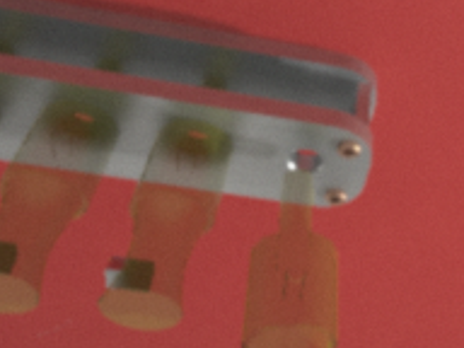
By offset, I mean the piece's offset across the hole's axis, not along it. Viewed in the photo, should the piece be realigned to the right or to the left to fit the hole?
Right
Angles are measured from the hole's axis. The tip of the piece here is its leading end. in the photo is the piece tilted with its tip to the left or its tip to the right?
left
